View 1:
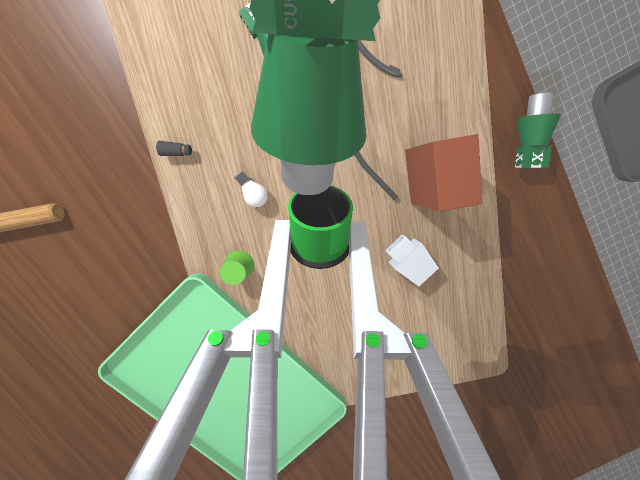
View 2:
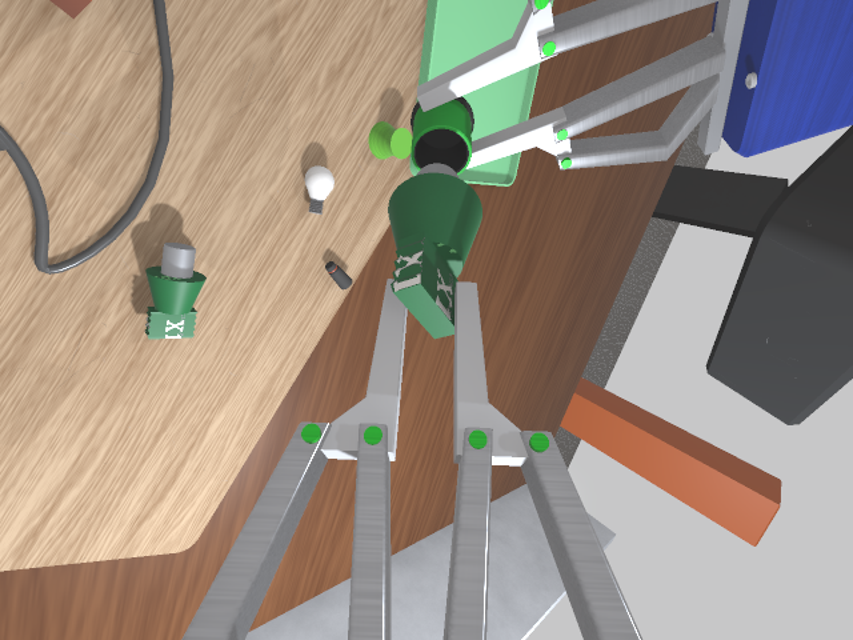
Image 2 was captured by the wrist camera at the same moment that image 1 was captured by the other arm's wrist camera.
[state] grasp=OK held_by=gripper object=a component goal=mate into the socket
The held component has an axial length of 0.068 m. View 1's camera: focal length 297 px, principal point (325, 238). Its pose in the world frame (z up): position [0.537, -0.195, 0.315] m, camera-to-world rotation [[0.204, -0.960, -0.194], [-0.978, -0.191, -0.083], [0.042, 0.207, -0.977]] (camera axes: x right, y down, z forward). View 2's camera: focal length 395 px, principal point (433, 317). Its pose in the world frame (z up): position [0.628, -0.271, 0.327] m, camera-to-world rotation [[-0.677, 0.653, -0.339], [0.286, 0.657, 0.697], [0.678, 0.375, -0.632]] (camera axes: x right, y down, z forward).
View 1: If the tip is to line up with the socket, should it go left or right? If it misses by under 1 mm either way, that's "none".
Right
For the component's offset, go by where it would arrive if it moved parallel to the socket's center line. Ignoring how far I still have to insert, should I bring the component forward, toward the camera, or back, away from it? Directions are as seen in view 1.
I should bring it forward.
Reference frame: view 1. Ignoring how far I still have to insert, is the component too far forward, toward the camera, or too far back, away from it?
It's too far back.
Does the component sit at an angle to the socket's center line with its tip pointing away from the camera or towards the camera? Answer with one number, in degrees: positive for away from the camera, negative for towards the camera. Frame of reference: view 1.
1
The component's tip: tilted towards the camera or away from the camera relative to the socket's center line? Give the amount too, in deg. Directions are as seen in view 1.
1 deg away
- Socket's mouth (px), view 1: (320, 205)
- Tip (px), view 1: (307, 178)
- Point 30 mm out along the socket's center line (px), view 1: (321, 135)
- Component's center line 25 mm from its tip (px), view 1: (310, 113)
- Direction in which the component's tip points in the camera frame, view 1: [-0.08, 0.61, 0.78]
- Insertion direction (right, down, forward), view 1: [-0.02, 0.62, 0.78]
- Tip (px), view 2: (437, 183)
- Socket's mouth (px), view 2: (441, 154)
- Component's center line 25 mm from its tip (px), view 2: (434, 223)
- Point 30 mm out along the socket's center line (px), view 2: (439, 204)
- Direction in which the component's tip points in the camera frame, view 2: [0.05, -0.80, 0.59]
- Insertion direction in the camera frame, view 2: [0.03, -0.84, 0.54]
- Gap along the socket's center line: 10.2 mm
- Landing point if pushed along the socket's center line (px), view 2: (437, 167)
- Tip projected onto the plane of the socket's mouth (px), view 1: (307, 198)
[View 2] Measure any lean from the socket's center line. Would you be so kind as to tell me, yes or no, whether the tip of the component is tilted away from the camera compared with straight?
Yes
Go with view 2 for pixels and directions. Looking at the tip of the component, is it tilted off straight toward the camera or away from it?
Away
